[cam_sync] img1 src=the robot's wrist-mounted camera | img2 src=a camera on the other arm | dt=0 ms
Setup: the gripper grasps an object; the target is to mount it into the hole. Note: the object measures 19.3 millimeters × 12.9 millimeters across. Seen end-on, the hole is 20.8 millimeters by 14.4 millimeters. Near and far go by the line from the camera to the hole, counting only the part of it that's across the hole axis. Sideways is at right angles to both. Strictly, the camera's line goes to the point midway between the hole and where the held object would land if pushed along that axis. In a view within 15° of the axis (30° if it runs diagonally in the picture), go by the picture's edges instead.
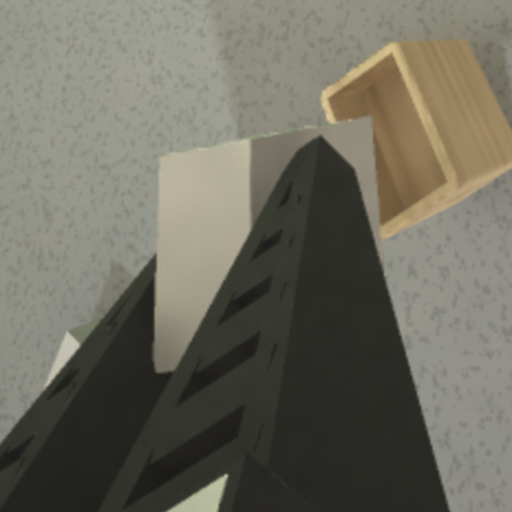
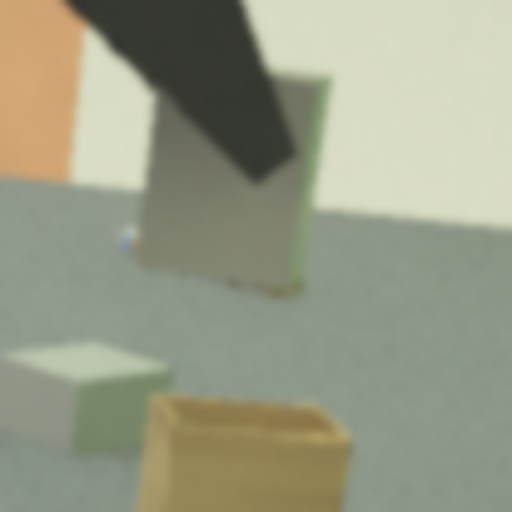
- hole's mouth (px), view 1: (384, 137)
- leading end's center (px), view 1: (337, 203)
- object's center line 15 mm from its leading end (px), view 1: (261, 231)
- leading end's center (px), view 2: (219, 271)
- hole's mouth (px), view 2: (250, 416)
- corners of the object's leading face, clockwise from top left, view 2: (133, 267), (155, 253), (303, 275), (289, 291)
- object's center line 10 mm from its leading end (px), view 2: (230, 189)
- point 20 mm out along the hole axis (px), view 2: (273, 260)
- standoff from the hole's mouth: 18.1 mm
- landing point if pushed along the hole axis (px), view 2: (200, 414)
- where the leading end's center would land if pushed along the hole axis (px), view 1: (405, 178)

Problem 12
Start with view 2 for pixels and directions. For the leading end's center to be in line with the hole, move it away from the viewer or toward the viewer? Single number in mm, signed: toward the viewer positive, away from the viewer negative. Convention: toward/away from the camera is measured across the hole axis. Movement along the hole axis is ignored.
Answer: -2.3

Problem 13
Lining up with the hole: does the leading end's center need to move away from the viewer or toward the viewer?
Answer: away

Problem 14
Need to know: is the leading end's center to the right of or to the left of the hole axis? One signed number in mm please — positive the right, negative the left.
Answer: -6.4

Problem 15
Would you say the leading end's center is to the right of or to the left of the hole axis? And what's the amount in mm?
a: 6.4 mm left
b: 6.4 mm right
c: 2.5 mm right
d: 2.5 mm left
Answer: a

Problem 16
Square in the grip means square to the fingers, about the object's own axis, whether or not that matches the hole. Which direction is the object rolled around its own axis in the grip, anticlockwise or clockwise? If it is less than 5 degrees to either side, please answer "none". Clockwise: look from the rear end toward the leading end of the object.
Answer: clockwise

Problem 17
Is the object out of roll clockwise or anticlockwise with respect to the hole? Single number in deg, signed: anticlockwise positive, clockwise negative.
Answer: -21

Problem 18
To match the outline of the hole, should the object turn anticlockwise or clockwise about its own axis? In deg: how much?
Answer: 21 degrees anticlockwise

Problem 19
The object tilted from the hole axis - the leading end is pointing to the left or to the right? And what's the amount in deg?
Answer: 0 degrees
